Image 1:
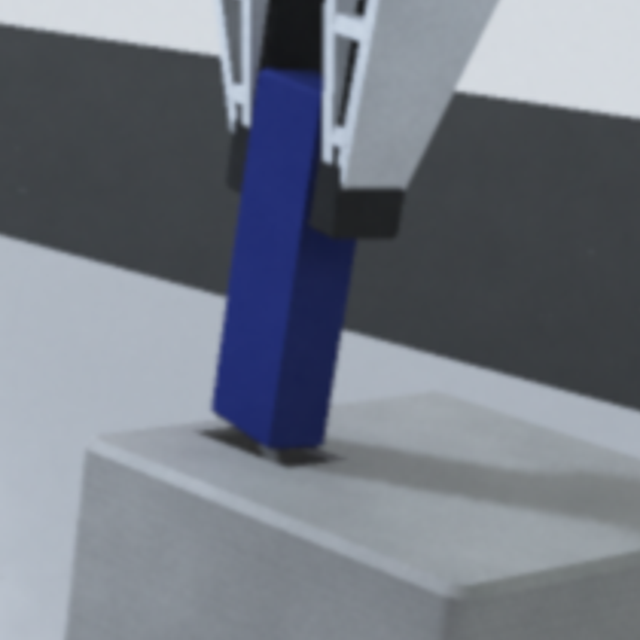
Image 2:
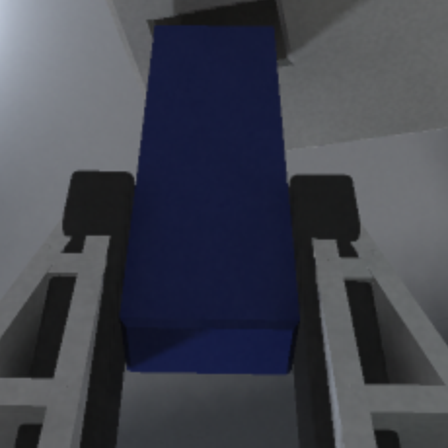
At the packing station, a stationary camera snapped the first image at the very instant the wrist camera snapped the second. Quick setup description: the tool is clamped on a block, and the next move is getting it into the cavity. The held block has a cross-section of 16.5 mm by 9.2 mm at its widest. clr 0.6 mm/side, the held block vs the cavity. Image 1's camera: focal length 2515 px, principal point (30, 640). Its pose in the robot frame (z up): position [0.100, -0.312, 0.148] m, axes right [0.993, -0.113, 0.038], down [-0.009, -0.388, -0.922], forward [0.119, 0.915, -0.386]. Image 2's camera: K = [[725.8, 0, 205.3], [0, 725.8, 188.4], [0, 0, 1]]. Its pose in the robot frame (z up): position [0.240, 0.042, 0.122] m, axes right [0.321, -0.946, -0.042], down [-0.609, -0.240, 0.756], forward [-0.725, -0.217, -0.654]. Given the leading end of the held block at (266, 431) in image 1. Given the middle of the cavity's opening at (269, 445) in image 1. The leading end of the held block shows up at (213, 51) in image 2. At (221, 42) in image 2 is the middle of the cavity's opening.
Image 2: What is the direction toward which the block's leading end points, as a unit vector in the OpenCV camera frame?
[0.02, -0.71, 0.70]
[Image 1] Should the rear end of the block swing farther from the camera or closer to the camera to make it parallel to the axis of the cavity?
farther
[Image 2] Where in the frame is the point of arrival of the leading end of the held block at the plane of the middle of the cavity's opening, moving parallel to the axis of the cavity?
(214, 43)
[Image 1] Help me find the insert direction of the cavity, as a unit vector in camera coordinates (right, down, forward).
[-0.10, 0.94, 0.34]
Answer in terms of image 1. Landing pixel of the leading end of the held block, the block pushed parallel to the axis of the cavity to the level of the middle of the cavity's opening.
(264, 443)
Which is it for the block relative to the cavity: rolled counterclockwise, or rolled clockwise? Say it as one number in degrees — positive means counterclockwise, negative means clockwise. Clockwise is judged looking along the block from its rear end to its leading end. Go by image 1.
-14
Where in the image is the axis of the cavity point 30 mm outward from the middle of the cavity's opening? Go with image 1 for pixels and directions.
(297, 236)
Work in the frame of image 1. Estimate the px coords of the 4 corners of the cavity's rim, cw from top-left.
(200, 432), (251, 425), (339, 458), (287, 466)
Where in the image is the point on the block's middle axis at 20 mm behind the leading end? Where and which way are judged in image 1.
(286, 294)
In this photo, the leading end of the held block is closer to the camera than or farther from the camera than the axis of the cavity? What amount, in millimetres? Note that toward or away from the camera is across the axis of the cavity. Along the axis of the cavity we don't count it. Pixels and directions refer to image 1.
0.7 mm farther
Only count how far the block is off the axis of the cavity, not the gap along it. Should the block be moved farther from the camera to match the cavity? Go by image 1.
No
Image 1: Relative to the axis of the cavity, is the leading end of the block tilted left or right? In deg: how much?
1° left
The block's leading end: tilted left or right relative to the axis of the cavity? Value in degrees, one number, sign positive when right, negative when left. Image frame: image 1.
-1
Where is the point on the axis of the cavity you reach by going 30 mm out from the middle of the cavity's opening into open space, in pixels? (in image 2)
(209, 188)
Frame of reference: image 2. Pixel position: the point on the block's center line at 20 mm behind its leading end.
(212, 144)
